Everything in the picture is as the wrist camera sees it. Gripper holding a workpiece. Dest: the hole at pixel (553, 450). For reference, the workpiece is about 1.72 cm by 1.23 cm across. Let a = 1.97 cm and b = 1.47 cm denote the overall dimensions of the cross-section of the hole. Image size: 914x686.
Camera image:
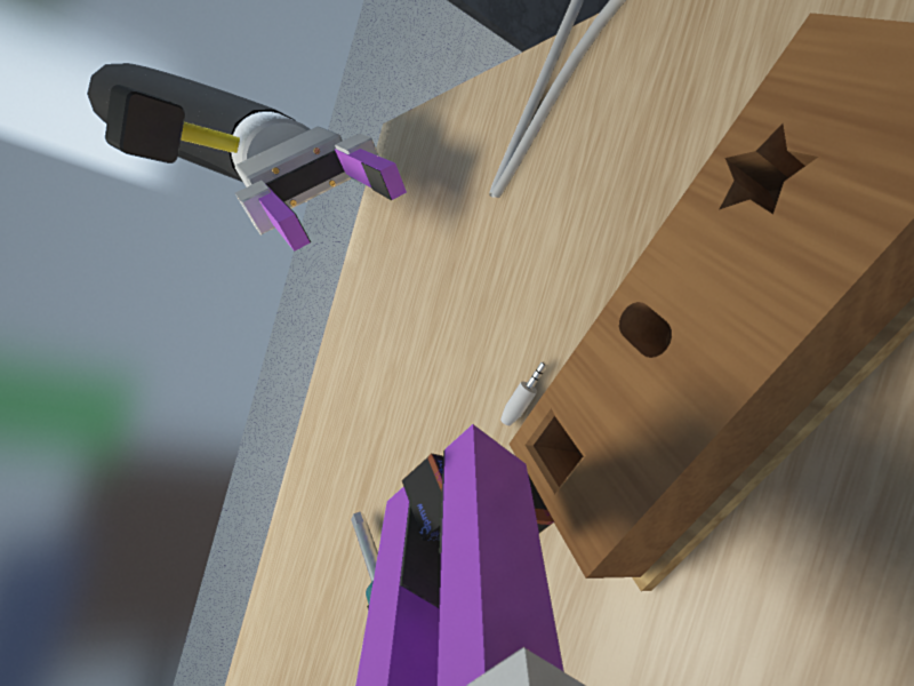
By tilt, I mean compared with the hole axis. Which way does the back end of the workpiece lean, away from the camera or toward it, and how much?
Toward the camera, 15 degrees.
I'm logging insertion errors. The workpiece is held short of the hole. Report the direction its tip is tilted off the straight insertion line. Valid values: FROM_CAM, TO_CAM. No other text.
FROM_CAM
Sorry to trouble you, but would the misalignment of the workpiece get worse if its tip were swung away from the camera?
Yes
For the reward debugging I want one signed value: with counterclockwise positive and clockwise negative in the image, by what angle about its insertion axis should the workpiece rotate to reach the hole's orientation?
7°
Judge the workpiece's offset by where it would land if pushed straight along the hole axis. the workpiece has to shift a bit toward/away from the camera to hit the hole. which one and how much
away, 2.7 mm
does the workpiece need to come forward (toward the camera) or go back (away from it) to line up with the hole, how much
back, 2.7 mm
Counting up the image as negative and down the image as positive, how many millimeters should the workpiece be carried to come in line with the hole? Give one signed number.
-19.3 mm
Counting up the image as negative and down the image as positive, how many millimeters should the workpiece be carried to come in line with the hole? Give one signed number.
-19.3 mm
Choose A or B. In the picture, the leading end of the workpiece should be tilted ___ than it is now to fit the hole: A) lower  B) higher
B
